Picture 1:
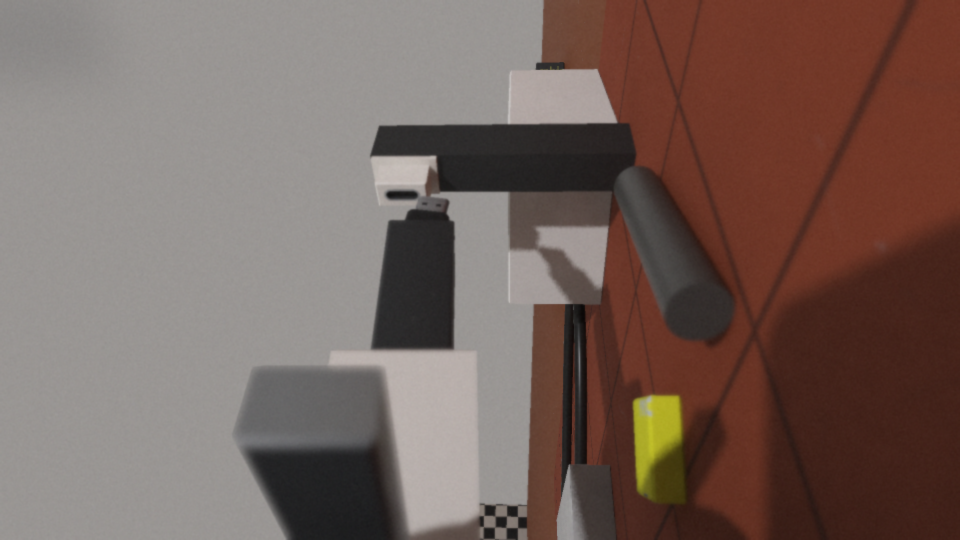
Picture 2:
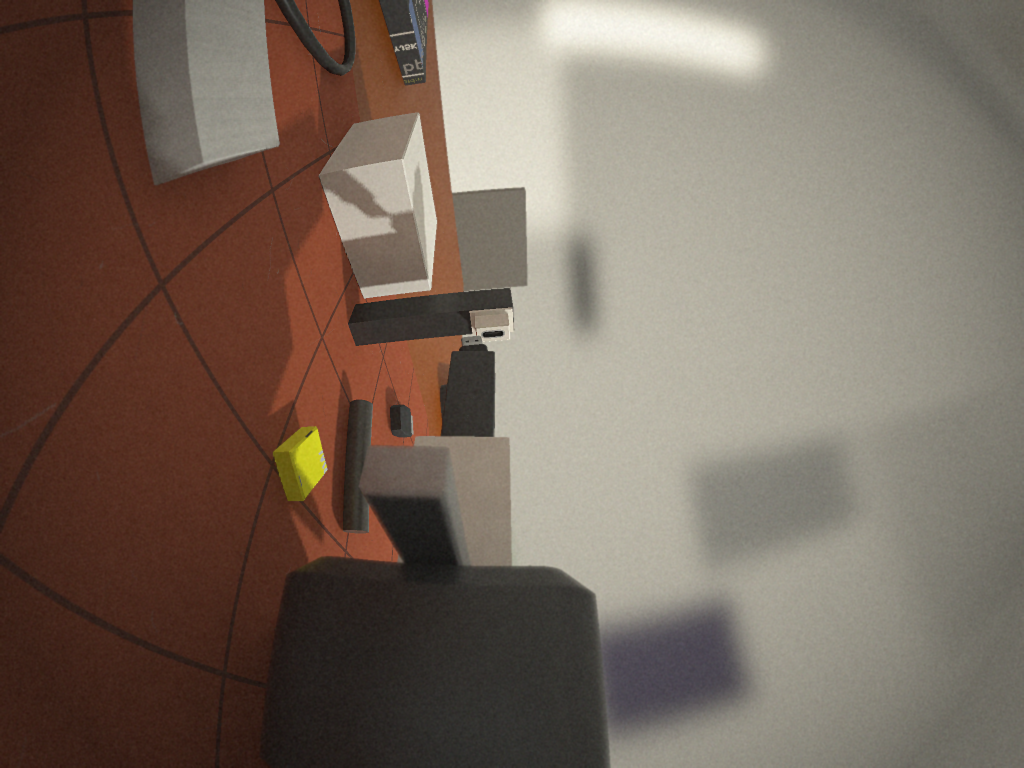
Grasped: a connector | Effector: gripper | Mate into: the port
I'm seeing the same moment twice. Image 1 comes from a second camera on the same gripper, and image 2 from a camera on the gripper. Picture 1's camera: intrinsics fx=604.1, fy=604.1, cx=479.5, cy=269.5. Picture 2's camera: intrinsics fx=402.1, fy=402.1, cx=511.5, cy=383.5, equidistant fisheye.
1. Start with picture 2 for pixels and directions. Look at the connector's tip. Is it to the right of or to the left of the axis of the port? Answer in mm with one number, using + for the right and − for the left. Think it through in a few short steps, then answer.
Leading end at (471, 338), port at (493, 334)
Gap along the axis ≈ 1.9 mm
Pushed straight in, it lands at (471, 335)
Its miss has a component of 21.8 px to the left
Scale that way ≈ 2.48 px/mm
Offset = 21.8 / 2.48 = 8.8 mm
Answer: -8.8
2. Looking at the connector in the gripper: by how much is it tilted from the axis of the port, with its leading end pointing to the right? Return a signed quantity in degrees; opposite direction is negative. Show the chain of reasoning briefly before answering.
Leading end at (471, 338)
10 mm back along its center line: (473, 354)
If it were straight, that would be at (471, 354)
The difference has a component of 2.6 px to the right
At about 2.62 px/mm, that's 2.6 / 2.62 = 1.0 mm
Its back end leans asin(1.0 / 10) = 6° that way, so its leading end points to the left
Answer: -6
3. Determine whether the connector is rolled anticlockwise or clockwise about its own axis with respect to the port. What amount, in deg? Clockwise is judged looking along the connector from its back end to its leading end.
Clockwise, 4°
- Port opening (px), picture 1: (402, 195)
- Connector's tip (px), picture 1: (434, 200)
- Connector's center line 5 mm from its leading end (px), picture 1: (430, 212)
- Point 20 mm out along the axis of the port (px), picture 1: (390, 246)
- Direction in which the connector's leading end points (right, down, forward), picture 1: [0.14, -0.71, 0.69]
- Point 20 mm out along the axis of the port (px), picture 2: (495, 367)
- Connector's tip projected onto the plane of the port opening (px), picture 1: (434, 195)
